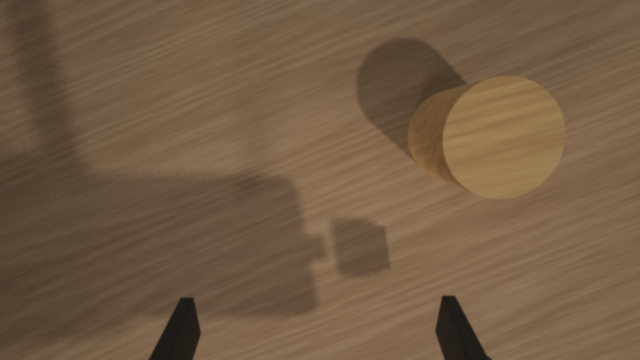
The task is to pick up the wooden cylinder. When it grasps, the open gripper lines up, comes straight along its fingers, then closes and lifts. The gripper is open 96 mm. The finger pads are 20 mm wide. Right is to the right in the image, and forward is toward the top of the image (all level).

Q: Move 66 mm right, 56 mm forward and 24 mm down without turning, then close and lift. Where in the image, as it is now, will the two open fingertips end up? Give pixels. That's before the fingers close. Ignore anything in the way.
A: (359, 169) and (575, 168)

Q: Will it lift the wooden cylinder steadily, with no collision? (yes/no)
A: yes

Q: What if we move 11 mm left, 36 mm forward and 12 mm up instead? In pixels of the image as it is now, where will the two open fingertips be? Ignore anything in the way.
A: (150, 238) and (421, 236)

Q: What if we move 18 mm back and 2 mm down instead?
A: (201, 355) and (434, 353)

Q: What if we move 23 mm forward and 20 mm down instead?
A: (209, 244) and (426, 242)
